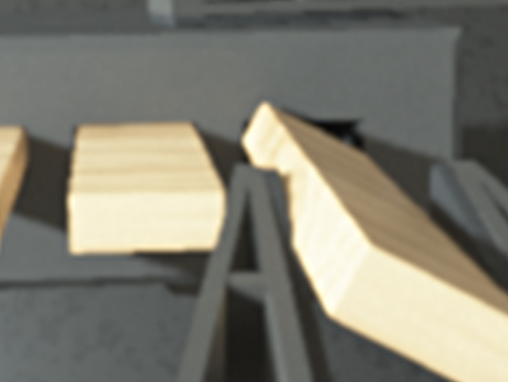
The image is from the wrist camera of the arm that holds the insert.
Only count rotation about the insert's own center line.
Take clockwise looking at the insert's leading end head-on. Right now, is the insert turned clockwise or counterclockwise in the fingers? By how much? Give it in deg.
28° counterclockwise

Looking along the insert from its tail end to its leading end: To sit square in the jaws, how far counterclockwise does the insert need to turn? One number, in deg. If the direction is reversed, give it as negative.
28
